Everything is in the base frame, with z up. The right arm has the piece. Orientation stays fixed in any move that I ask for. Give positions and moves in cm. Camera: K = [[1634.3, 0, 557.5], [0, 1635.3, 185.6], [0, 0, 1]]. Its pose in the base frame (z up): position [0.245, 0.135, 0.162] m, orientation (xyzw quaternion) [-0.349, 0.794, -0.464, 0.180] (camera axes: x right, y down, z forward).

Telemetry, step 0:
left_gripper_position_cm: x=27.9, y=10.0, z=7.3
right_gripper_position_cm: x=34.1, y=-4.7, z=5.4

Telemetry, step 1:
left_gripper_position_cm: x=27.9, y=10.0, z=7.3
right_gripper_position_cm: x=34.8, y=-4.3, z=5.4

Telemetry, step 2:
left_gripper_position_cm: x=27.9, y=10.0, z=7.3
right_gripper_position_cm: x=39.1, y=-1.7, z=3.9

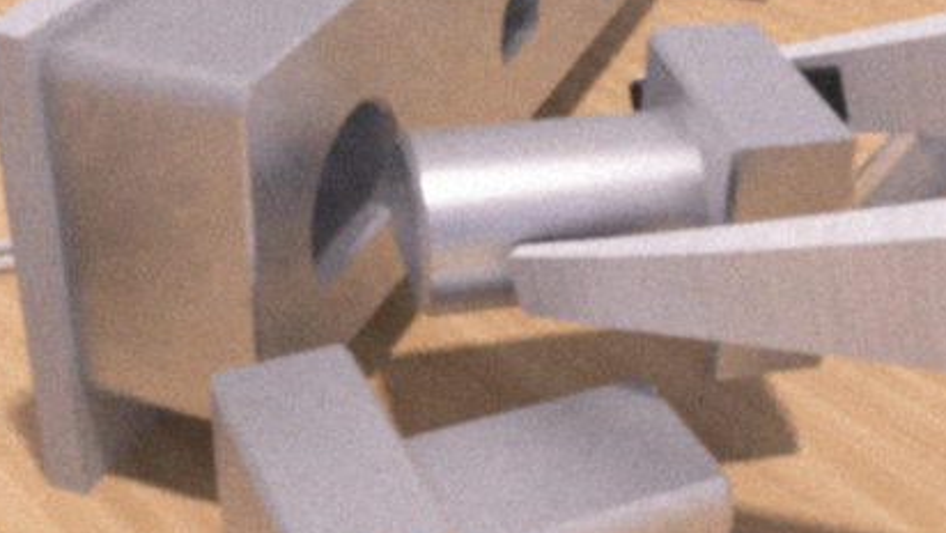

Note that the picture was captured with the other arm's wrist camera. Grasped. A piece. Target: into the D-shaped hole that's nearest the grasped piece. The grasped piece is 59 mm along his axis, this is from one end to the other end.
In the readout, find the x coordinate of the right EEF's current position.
39.1 cm
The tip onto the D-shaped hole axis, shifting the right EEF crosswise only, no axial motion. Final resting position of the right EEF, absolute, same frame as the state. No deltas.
x=39.3, y=-2.2, z=3.9
